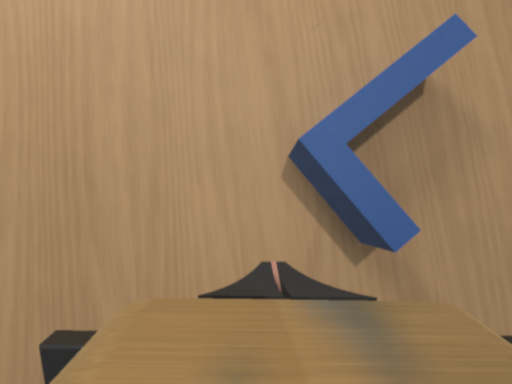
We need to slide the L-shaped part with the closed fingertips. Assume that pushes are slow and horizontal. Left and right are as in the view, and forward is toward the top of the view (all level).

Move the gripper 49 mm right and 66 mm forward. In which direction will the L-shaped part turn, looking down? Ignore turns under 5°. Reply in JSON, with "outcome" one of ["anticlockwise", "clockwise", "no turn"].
{"outcome": "no turn"}

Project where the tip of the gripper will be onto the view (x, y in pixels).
(361, 146)

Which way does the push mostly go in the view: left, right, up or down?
up

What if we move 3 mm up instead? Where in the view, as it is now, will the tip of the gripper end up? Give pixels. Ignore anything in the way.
(273, 275)

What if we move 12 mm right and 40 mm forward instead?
(295, 194)

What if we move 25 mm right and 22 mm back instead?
(323, 319)

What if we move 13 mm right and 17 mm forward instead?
(297, 238)

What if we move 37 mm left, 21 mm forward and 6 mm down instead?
(204, 231)
